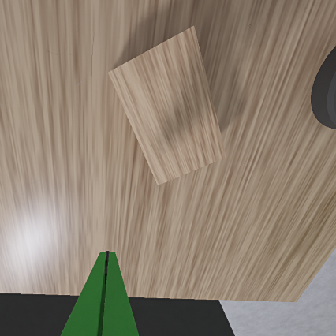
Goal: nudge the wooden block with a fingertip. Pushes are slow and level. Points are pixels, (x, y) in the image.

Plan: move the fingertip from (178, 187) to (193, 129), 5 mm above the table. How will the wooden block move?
It slides, and turns counterclockwise by about 20° (seen from above).
